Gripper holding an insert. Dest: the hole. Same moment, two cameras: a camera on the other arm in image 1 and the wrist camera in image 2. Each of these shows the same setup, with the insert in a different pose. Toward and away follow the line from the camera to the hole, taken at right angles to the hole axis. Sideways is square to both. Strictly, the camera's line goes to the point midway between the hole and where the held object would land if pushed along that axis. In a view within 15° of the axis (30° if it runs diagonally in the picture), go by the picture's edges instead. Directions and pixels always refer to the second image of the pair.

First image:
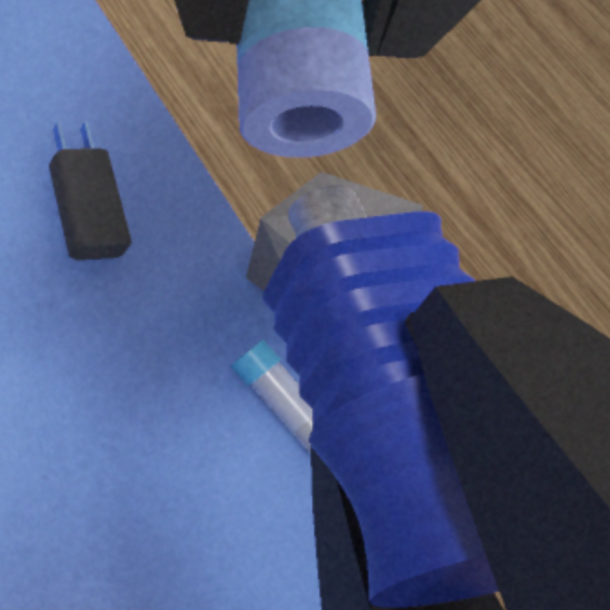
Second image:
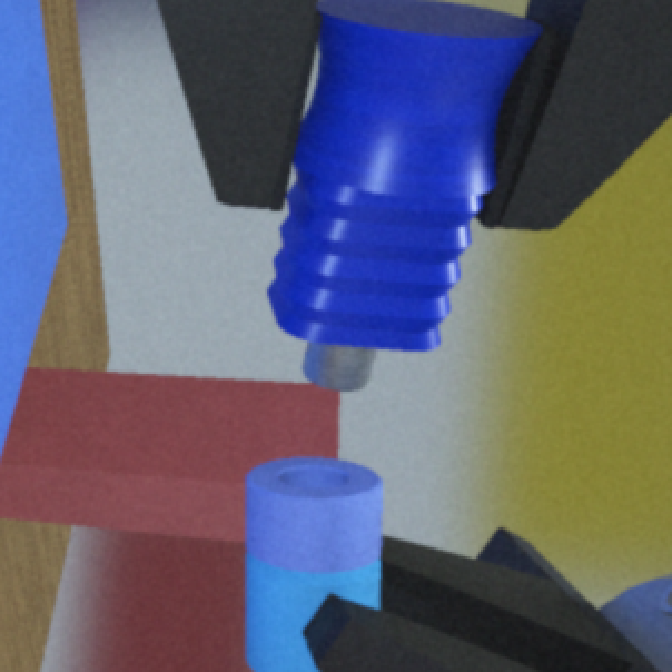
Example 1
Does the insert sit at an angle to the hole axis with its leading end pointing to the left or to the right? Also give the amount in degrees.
left, 10.9°

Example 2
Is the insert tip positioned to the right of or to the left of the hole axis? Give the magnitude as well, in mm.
right, 2.1 mm

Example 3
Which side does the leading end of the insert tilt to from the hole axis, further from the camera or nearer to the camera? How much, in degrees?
further, 12.7°
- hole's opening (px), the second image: [313, 476]
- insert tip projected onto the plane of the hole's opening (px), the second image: [332, 476]

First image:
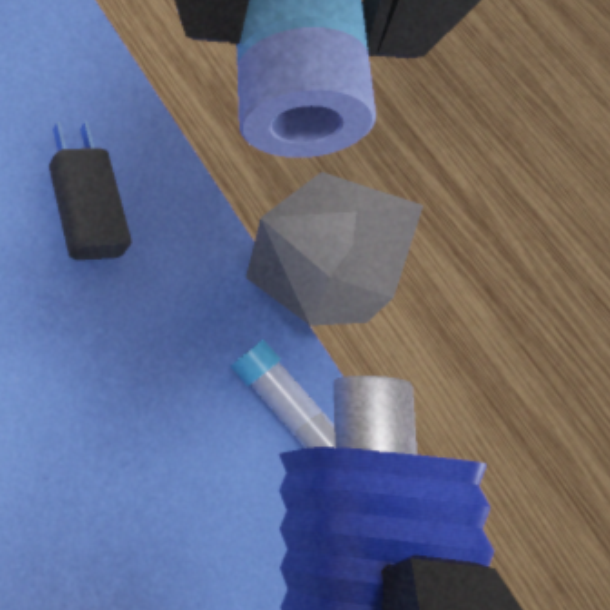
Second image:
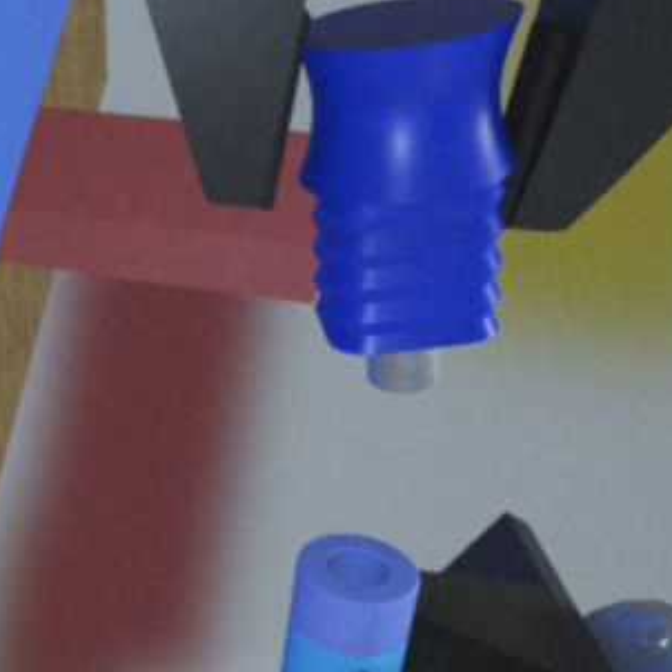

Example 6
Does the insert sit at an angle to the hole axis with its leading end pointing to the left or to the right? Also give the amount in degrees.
right, 8.5°

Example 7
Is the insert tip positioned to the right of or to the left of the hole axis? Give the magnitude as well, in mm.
right, 0.9 mm
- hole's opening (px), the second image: [357, 566]
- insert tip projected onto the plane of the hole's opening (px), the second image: [361, 590]

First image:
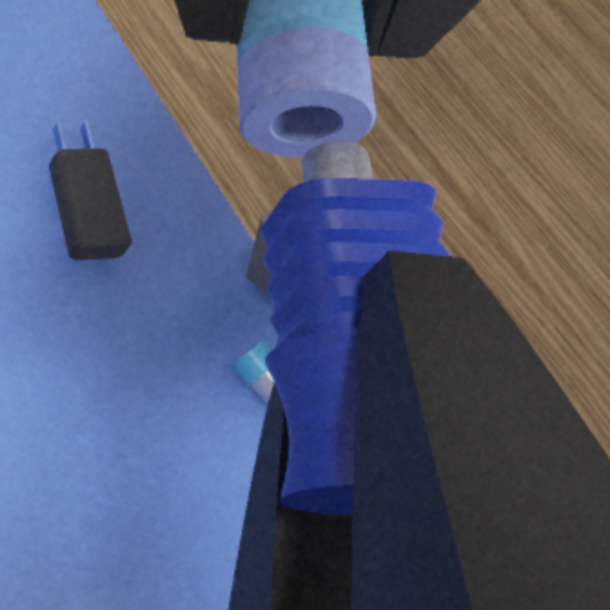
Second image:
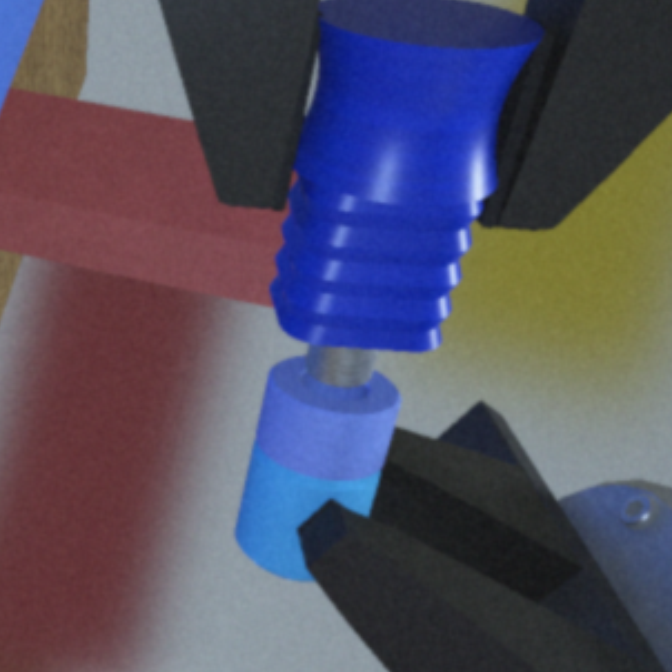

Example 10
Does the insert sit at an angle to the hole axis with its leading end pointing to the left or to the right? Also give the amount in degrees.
right, 0.1°

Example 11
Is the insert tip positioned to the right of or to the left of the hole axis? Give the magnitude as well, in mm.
0.0 mm

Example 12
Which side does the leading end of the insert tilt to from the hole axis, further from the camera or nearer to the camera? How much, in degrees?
further, 3.9°
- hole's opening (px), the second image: [334, 383]
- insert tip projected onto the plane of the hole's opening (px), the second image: [331, 396]

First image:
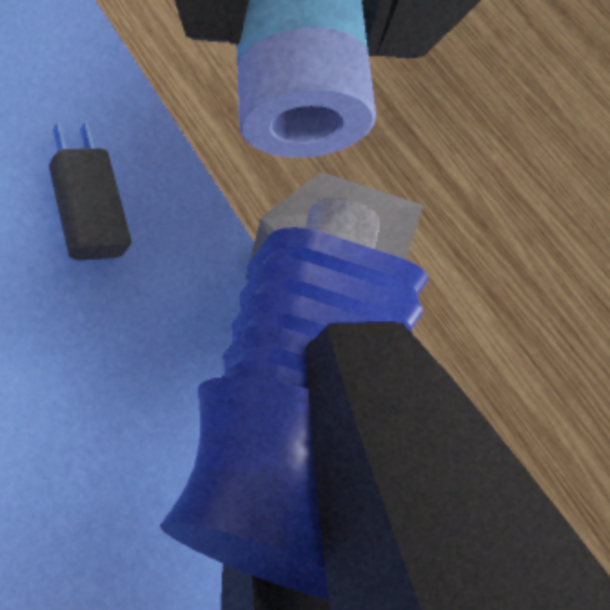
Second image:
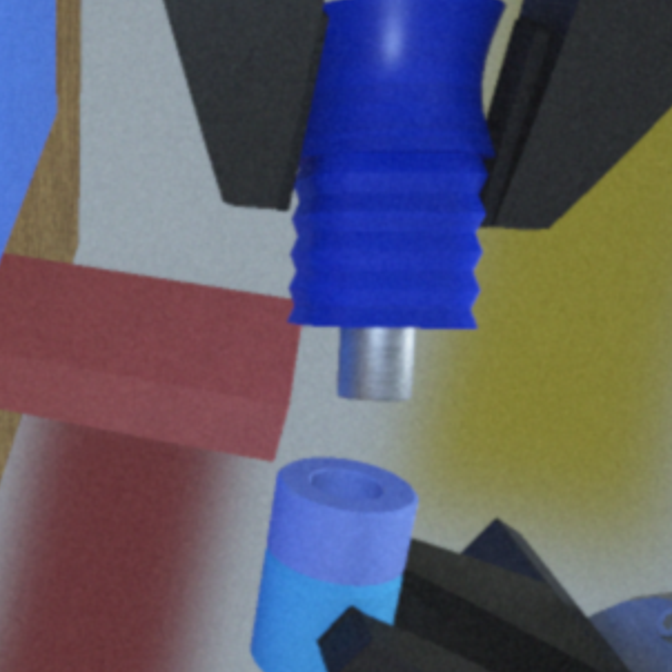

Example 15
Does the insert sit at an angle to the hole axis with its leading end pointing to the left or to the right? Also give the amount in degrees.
right, 6.9°

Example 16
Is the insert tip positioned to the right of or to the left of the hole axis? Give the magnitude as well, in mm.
right, 1.0 mm

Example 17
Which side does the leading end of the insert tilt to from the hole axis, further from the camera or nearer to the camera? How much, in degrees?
nearer, 13.3°
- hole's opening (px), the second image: [346, 483]
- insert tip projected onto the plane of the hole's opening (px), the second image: [354, 497]

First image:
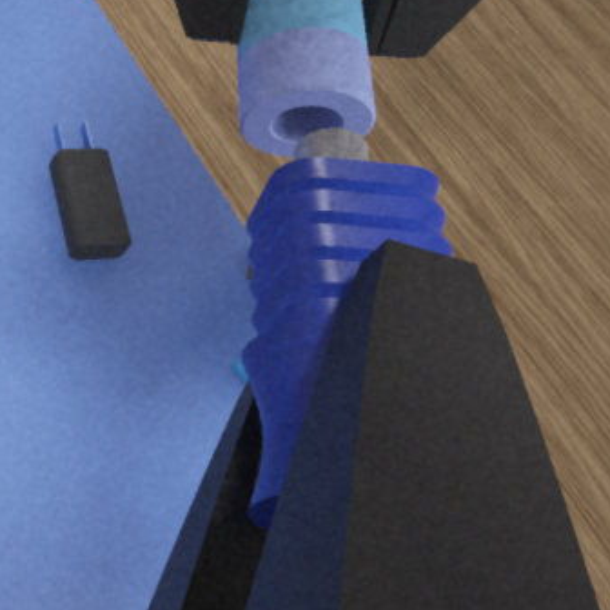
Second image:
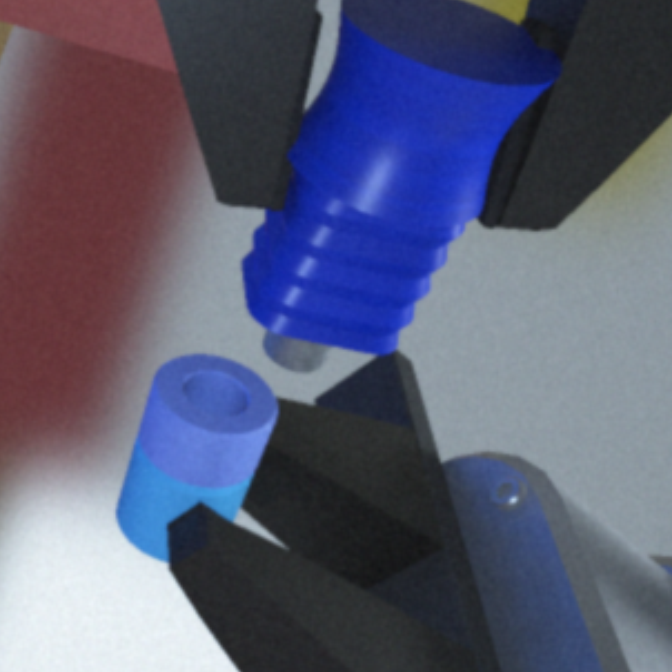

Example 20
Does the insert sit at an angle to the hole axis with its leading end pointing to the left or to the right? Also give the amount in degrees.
left, 3.5°

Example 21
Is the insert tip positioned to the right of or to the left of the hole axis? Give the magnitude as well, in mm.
right, 6.3 mm
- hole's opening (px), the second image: [216, 392]
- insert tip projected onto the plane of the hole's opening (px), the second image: [273, 400]
